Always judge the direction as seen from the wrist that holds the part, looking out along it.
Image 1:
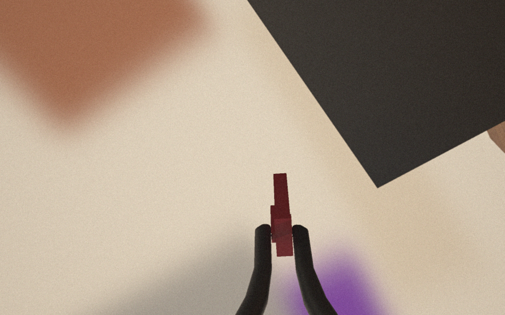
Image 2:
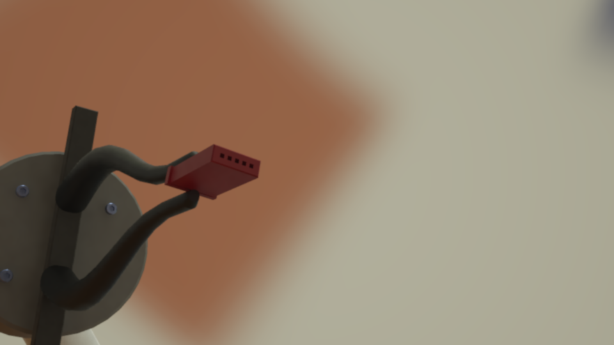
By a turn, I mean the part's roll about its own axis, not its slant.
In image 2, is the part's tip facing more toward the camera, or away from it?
Toward

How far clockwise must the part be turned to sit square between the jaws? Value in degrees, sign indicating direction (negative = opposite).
5
